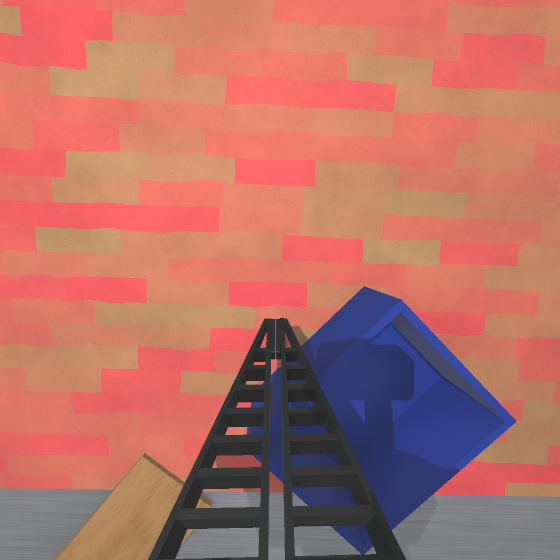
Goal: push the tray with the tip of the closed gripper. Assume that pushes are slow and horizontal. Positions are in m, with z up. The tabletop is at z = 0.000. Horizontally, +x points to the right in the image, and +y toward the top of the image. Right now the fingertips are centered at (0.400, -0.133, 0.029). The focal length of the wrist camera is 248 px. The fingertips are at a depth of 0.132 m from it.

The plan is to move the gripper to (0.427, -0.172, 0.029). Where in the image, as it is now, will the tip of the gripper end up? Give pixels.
(325, 390)

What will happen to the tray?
It slides, and turns counterclockwise by about 15° (seen from above).
